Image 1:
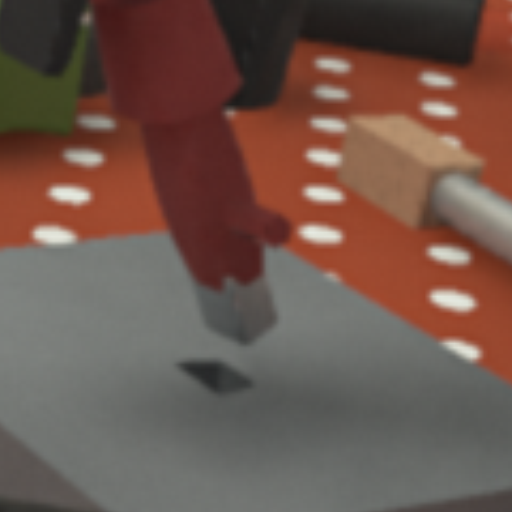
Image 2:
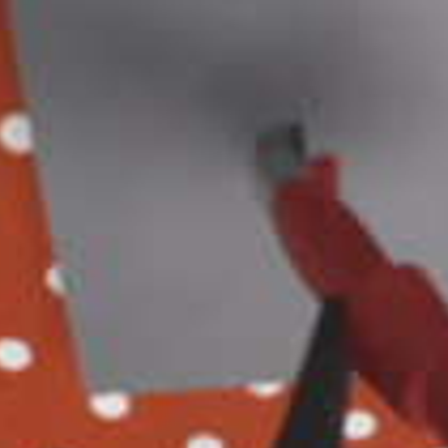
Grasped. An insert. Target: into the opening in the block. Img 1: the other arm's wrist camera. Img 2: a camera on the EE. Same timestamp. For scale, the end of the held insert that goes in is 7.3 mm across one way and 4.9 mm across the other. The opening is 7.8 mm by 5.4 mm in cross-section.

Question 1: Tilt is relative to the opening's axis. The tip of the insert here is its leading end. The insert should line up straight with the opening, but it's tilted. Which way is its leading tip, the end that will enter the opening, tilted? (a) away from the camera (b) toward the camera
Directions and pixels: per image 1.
a
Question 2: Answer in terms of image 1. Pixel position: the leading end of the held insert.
x=244, y=325
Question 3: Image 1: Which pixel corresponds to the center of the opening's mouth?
x=217, y=375
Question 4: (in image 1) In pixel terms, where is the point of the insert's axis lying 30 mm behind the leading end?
x=162, y=50
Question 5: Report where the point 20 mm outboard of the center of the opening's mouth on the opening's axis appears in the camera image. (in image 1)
x=252, y=183
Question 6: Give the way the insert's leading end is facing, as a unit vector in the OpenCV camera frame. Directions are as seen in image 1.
[0.34, 0.82, 0.47]
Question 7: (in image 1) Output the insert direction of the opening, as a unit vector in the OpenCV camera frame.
[-0.09, 0.90, 0.43]
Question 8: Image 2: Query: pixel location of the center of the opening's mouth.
x=282, y=152
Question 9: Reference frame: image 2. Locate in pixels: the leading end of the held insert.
x=269, y=173
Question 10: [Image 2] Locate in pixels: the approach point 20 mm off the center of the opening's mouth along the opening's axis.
x=288, y=252
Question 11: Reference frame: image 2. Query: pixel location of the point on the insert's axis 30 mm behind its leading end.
x=406, y=344
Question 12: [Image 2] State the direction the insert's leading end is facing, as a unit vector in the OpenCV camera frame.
[-0.54, -0.48, 0.69]
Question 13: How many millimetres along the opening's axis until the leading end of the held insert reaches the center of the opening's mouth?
5.5 mm
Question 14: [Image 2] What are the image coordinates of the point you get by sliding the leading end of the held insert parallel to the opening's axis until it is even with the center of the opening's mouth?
x=268, y=147
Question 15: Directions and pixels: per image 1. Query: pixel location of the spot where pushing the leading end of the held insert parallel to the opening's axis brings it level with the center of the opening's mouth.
x=234, y=377
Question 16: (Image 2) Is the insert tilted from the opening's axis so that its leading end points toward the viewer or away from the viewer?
toward
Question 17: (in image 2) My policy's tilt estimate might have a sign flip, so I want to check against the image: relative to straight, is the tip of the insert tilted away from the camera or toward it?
The tip is tilted toward the camera.
